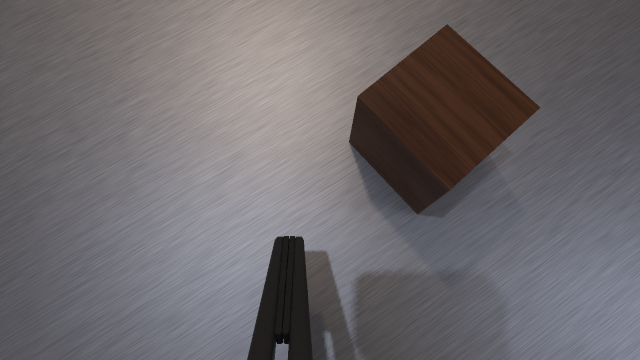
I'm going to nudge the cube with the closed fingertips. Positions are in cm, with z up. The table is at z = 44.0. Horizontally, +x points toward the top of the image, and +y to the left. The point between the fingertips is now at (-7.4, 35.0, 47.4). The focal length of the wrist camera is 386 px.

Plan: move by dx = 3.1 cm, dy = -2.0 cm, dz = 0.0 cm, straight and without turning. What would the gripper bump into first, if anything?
Nothing

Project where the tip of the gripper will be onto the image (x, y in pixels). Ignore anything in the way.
(351, 150)

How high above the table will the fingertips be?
3.4 cm

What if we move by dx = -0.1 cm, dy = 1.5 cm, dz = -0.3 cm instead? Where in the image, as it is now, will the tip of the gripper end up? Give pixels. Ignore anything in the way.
(244, 245)

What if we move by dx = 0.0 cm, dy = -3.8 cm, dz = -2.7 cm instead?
(392, 248)
